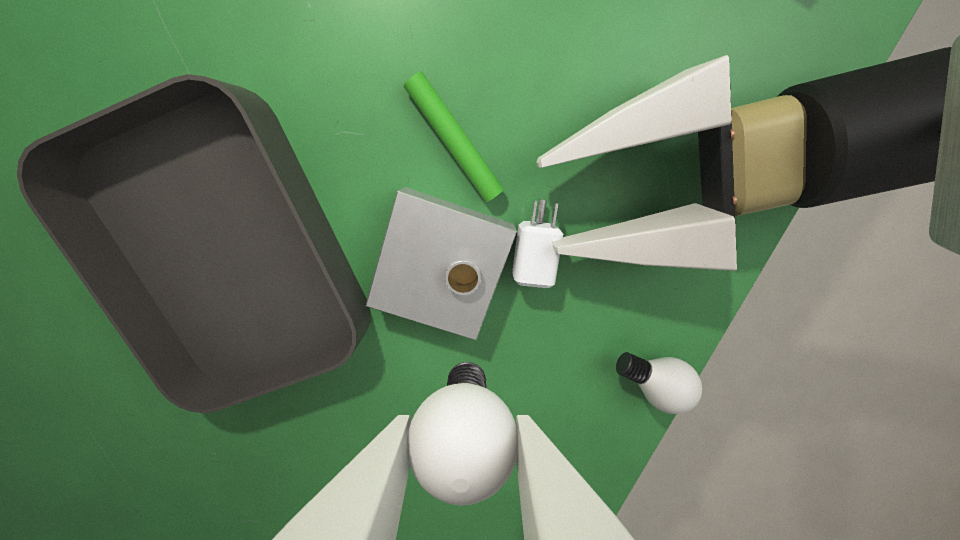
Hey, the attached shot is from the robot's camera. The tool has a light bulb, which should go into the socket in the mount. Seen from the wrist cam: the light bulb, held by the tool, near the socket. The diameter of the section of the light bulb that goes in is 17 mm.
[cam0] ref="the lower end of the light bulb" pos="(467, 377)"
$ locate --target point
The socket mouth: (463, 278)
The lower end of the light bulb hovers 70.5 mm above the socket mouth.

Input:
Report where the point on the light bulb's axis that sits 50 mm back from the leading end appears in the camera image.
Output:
(461, 465)
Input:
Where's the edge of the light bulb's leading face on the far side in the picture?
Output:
(465, 392)
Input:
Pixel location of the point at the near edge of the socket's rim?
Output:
(464, 264)
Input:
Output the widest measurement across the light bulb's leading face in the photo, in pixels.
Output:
35 px
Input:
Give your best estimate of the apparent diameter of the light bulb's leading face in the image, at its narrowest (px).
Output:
30 px
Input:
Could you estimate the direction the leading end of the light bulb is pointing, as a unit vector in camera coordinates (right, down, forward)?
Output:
[0.00, -0.29, 0.96]
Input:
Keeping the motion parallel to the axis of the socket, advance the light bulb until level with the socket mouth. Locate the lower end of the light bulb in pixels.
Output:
(470, 314)
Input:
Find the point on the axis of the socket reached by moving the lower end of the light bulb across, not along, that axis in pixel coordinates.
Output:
(456, 329)
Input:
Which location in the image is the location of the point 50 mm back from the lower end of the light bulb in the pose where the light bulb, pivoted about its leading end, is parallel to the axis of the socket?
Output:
(462, 464)
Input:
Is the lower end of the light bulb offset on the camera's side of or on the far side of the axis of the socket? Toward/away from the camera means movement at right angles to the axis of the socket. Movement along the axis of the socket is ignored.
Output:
Far side
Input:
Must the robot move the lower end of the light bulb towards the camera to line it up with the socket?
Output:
Yes
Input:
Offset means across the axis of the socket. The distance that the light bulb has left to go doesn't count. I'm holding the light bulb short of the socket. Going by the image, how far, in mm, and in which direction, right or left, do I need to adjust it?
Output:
6.7 mm, left
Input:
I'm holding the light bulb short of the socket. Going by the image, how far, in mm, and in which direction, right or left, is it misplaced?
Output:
6.7 mm, right
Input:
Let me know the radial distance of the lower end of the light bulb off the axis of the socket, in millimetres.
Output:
23.9 mm
